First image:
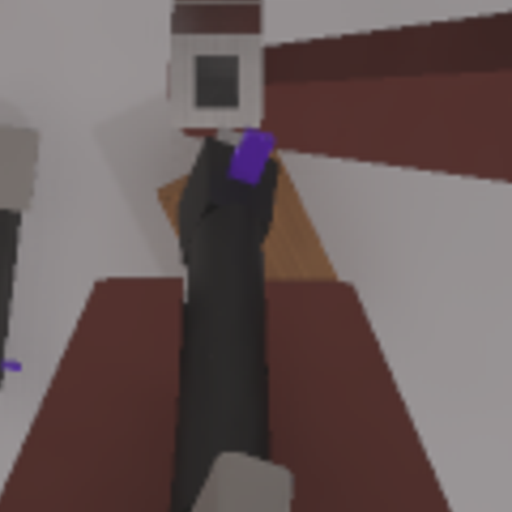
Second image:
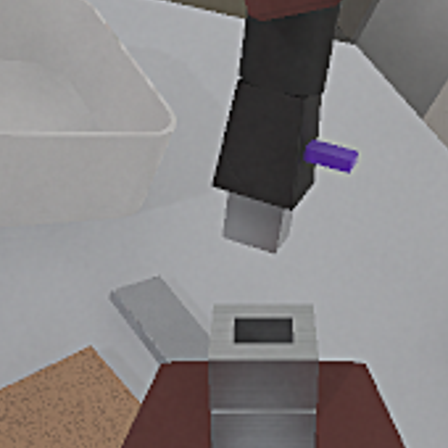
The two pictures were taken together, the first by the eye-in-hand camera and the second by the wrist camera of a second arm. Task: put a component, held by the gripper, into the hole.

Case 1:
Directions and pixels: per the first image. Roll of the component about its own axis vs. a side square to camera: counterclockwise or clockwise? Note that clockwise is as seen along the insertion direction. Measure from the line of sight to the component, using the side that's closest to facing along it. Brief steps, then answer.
Across its tip, its midline runs from (209, 149) to (246, 162)
Square to the camera, that would run from (208, 155) to (248, 156)
So it's rolled about 20° clockwise
Final answer: Clockwise
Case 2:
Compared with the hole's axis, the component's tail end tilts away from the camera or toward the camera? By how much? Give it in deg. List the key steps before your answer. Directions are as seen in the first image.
Tip at (228, 156)
30 mm back along its center line: (223, 355)
If it were straight, that would be at (227, 405)
The difference has a component of 46.4 px toward the camera
At about 10.71 px/mm, that's 46.4 / 10.71 = 4.3 mm
Its tail end leans asin(4.3 / 30) = 8° that way, so its tip points away from the camera
Final answer: Toward, 8 degrees
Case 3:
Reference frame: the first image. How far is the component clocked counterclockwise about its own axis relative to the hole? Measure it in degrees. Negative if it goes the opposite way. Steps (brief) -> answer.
Across its tip, its midline runs from (209, 149) to (246, 162)
Matched to the hole, that would run from (208, 155) to (248, 156)
So it's rolled about 21° clockwise
Final answer: -21
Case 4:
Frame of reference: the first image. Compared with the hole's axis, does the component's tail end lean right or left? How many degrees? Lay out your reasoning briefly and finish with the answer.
Tip at (228, 156)
30 mm back along its center line: (223, 355)
If it were straight, that would be at (227, 405)
The difference has a component of 5.0 px left
At about 14.61 px/mm, that's 5.0 / 14.61 = 0.3 mm
Its tail end leans asin(0.3 / 30) = 1° that way, so its tip points right
Final answer: Left, 1 degree
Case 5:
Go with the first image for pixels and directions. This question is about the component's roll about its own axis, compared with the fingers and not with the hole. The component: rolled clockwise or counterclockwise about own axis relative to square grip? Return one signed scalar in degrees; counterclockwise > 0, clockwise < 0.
-21
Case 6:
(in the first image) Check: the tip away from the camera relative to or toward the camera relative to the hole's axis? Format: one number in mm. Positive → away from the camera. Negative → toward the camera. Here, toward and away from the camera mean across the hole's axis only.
+0.7
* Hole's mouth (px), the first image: (216, 81)
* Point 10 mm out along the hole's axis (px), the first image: (215, 137)
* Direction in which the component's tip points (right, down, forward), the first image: [0.04, -0.34, 0.94]
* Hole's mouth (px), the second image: (263, 329)
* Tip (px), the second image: (255, 238)
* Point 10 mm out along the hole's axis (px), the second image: (263, 248)
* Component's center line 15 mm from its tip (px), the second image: (279, 89)
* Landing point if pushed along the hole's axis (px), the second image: (256, 337)
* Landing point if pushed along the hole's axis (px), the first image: (228, 88)
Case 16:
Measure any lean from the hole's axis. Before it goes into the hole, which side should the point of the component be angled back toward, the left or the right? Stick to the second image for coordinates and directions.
It should be angled back toward the right.
